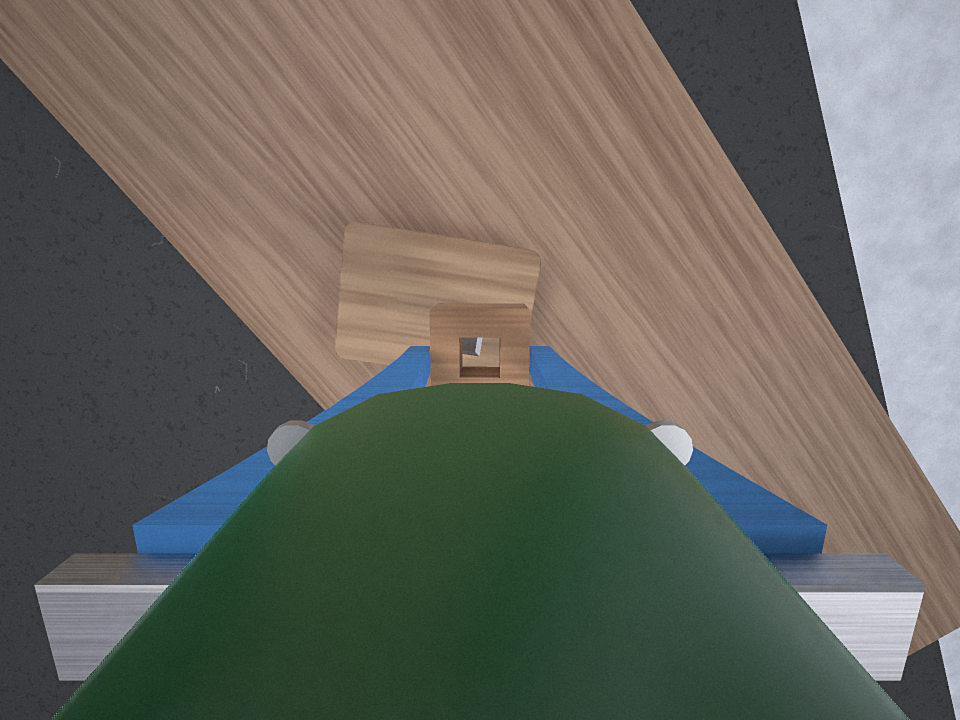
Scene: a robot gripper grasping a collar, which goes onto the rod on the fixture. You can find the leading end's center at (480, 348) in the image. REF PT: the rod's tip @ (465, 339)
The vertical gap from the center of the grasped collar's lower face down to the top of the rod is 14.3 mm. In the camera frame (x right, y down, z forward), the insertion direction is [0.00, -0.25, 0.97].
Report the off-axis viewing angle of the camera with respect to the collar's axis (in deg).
11°
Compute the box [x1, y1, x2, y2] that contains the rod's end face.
[453, 327, 478, 352]
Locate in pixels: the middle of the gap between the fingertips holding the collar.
(480, 356)
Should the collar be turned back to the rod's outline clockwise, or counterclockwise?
clockwise
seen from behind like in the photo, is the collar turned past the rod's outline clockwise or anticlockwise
anticlockwise
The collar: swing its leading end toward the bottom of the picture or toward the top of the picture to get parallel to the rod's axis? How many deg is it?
Up, 2°
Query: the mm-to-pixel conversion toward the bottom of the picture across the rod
2.6
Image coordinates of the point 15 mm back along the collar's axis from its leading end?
(479, 357)
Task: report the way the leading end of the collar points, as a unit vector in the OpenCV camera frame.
[0.03, -0.21, 0.98]
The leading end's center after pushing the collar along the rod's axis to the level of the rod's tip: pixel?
(480, 340)
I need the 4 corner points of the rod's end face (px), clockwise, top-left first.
(456, 327), (478, 330), (475, 352), (453, 348)
